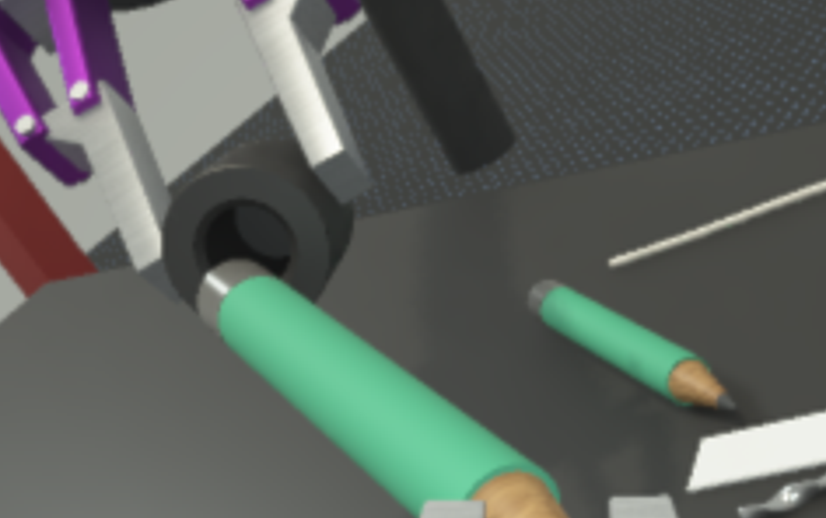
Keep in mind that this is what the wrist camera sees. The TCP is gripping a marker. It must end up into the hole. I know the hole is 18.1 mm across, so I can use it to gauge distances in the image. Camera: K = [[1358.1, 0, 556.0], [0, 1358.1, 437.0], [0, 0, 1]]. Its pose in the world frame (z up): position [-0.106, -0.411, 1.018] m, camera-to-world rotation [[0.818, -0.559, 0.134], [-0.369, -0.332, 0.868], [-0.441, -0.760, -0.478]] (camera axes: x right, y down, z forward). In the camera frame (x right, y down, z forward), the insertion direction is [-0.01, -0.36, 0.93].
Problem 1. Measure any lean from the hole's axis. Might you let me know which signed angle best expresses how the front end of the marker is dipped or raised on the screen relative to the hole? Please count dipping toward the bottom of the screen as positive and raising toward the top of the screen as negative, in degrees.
-2°
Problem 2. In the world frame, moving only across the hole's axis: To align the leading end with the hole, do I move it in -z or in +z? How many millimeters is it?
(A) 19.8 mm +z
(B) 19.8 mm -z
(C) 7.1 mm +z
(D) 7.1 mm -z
C
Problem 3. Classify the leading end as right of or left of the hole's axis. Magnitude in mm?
Left, 1.7 mm
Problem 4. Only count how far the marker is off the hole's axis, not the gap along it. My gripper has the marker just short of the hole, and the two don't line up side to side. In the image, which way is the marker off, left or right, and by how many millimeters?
Left, 1.7 mm
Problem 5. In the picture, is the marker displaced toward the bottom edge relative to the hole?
Yes
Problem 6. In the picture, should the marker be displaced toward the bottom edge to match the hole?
No
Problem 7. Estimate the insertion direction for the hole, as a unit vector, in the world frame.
[0.32, 0.93, -0.17]
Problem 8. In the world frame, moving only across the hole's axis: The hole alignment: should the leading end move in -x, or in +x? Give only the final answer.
+x
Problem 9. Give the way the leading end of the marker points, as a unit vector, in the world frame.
[-0.12, 0.99, 0.10]
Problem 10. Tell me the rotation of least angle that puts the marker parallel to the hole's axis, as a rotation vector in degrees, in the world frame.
[-16, 1, -26]
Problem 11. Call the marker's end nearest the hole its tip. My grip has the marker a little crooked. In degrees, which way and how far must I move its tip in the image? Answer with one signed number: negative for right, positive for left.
-30°
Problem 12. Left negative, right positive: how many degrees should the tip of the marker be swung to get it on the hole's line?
30°
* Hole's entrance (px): [245, 250]
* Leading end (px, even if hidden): [236, 298]
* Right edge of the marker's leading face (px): [270, 293]
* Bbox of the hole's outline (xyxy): [202, 207, 289, 292]
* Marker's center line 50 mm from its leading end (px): [324, 370]
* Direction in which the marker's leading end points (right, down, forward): [-0.50, -0.34, 0.80]
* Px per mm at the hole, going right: 4.8
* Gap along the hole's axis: 4.9 mm
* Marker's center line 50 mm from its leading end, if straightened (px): [174, 374]
